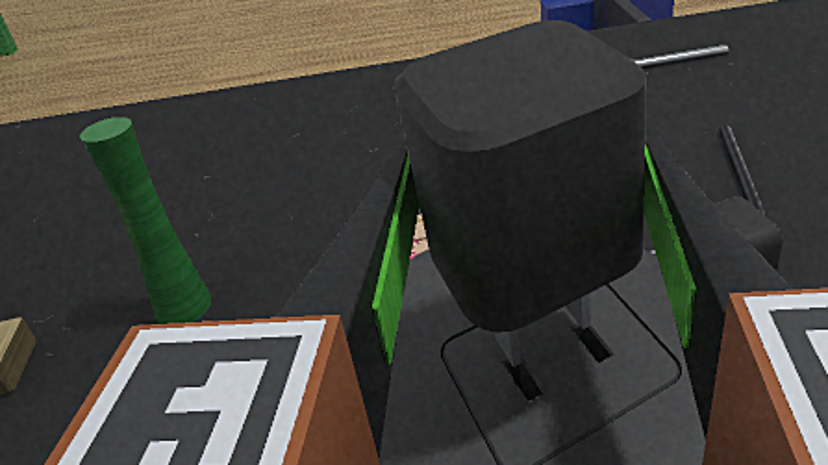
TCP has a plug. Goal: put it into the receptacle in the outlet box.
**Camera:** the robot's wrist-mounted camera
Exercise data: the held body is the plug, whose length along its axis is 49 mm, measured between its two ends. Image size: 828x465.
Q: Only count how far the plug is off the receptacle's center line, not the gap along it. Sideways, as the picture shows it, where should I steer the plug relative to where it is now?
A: Further right
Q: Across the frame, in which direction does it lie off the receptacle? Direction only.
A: left
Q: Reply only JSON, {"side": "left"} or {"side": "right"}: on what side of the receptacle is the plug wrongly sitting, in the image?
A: {"side": "left"}
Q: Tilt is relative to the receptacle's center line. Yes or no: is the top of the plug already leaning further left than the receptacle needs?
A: yes
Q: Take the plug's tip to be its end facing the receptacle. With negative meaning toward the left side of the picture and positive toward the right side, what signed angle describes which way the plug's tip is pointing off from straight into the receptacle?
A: +2°
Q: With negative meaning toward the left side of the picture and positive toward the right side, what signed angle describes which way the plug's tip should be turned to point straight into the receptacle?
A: -2°
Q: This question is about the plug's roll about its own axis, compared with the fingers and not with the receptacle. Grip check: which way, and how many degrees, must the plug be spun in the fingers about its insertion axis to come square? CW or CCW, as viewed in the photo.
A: CW 27°
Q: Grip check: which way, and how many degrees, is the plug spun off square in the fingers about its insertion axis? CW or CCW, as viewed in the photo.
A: CCW 27°
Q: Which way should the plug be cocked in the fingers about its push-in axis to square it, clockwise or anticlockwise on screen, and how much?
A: clockwise, 27°
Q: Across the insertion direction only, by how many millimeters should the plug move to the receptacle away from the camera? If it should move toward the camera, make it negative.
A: -3 mm
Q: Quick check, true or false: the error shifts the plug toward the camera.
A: False
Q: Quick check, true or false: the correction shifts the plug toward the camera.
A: True
